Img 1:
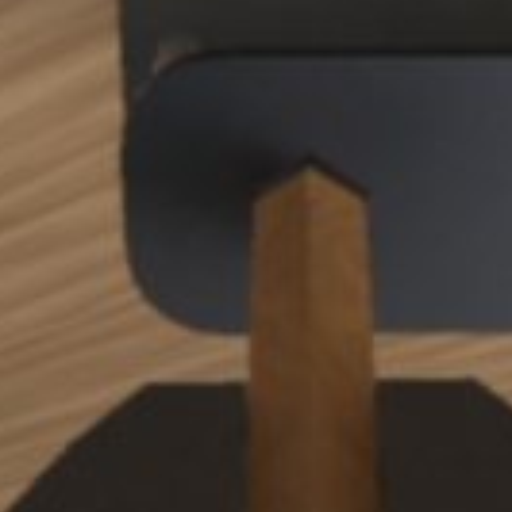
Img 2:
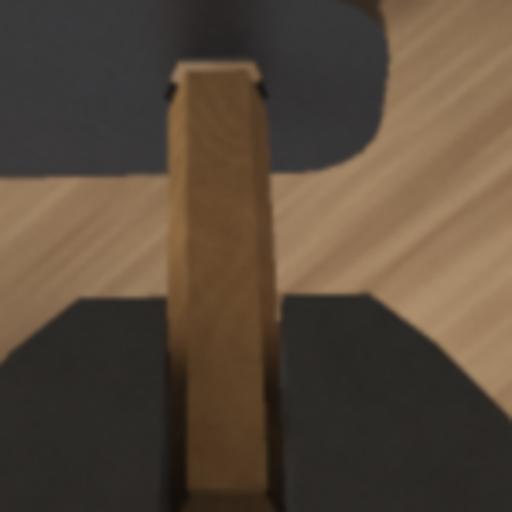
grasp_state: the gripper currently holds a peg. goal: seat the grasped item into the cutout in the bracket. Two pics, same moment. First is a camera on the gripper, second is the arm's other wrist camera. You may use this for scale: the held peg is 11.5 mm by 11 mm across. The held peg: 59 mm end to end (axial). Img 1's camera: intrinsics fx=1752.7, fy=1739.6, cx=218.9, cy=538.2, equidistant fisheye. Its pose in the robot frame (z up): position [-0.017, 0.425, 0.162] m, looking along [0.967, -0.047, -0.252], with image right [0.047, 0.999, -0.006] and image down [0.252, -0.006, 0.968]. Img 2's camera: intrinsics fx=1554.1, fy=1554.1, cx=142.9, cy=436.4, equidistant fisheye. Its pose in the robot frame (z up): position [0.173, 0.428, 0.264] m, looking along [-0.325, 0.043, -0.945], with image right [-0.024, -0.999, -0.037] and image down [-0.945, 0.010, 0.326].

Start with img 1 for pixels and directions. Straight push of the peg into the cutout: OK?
No. Swing the peg's back end 8 degrees toward the viewer, pivoting on its tip. Then push it straight in.
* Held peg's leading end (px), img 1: (309, 215)
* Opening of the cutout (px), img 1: (310, 209)
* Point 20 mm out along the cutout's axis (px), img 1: (312, 284)
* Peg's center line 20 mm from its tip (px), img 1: (310, 318)
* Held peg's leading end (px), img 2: (217, 99)
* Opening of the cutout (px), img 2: (216, 86)
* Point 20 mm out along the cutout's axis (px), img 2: (219, 222)
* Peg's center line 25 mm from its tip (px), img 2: (221, 254)
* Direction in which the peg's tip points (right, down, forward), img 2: [0.01, -0.80, 0.59]
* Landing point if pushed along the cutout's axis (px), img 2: (216, 86)
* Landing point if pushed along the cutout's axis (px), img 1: (309, 208)
